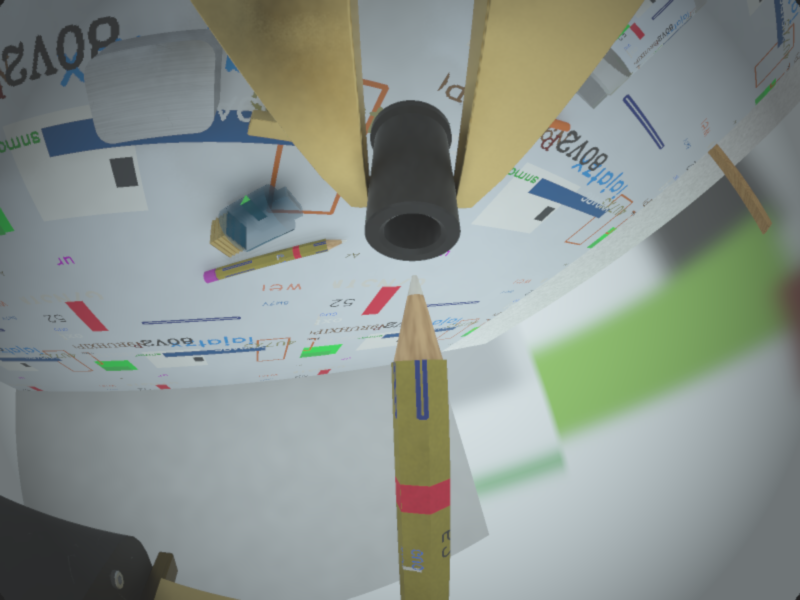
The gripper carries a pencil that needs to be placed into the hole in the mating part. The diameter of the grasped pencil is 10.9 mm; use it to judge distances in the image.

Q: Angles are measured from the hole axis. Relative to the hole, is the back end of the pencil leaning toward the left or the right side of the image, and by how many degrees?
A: Toward the right side, 2 degrees
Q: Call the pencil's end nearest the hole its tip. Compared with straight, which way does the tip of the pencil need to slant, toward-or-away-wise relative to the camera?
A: Away from the camera
